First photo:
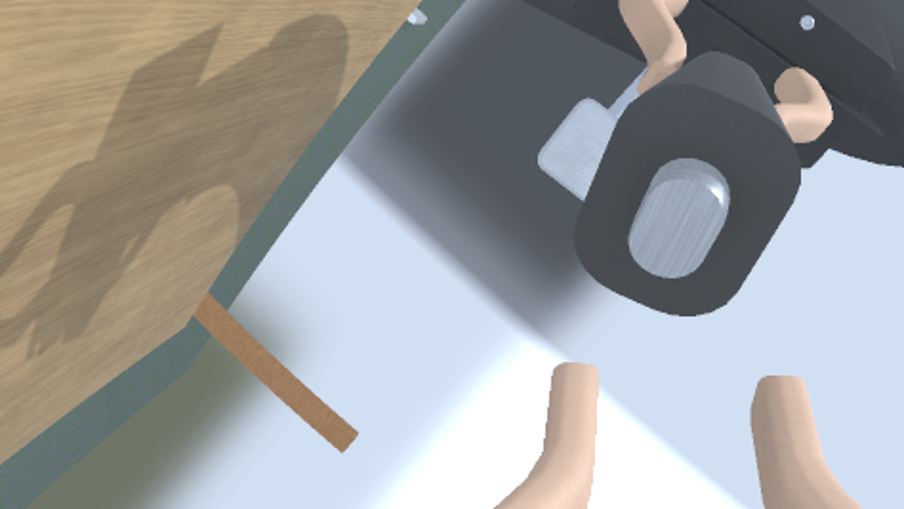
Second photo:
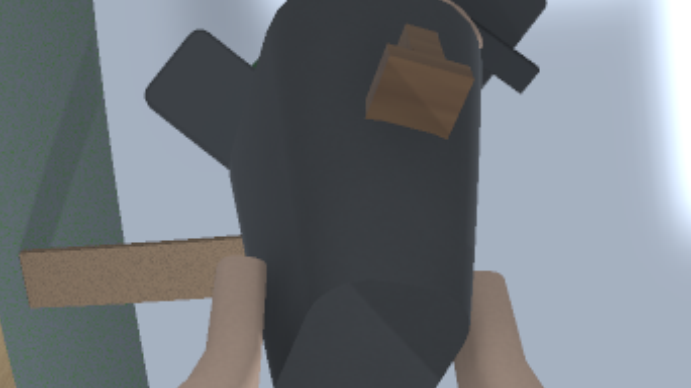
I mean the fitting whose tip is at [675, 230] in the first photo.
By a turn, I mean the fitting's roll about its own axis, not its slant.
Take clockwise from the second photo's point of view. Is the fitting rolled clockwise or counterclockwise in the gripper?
clockwise
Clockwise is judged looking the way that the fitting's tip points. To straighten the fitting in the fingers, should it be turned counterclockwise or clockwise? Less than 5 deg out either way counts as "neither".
counterclockwise
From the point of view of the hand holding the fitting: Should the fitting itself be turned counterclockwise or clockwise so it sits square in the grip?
counterclockwise
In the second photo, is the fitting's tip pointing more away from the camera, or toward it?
away
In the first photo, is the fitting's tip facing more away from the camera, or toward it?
toward
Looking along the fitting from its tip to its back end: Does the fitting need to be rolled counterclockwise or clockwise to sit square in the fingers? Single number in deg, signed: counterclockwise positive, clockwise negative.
-11
